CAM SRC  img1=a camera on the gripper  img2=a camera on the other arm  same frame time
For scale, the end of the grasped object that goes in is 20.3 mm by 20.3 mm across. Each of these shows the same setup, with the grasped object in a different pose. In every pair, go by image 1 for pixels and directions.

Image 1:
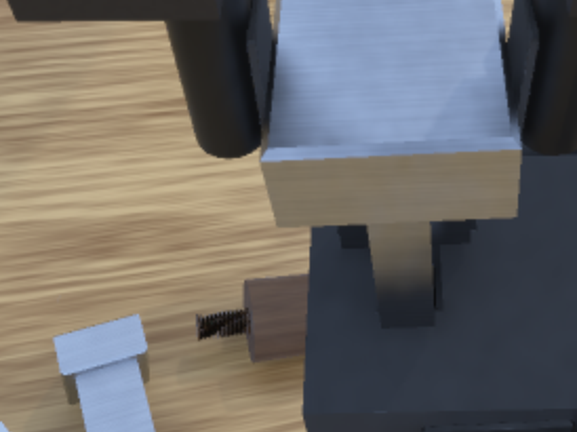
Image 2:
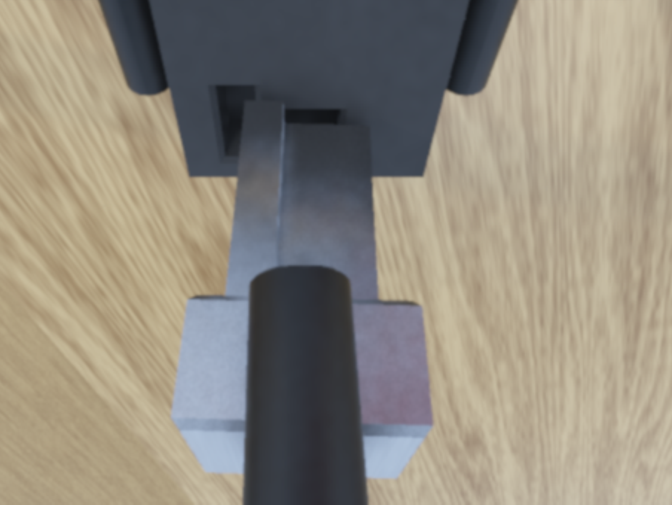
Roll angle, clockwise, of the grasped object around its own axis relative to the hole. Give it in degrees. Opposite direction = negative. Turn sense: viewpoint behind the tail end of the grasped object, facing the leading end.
0
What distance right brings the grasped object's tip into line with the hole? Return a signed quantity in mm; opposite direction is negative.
0
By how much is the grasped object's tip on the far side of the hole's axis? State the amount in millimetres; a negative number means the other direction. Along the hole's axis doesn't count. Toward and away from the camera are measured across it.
-5
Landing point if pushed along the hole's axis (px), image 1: [406, 274]
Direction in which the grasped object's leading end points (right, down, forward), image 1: [0.07, 0.66, 0.75]

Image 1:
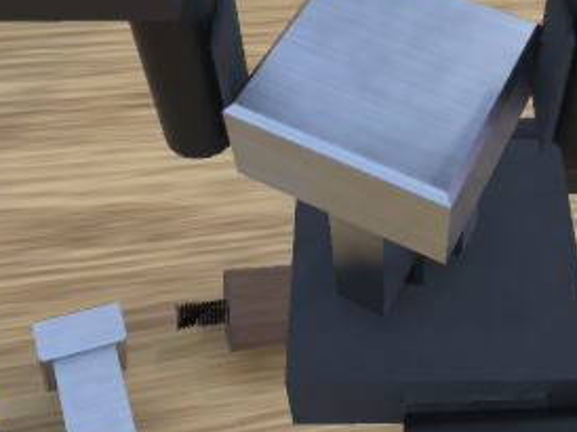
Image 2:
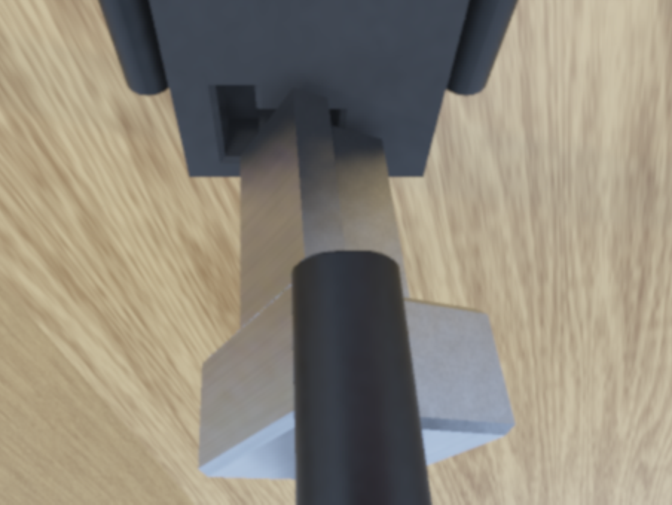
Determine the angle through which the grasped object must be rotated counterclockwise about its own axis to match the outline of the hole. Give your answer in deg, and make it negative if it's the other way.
27
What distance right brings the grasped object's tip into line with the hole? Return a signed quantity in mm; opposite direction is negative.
0
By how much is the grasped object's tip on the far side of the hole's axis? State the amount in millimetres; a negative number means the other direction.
-7
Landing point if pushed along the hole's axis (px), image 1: [390, 260]
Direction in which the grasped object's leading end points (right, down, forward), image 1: [0.01, 0.60, 0.80]
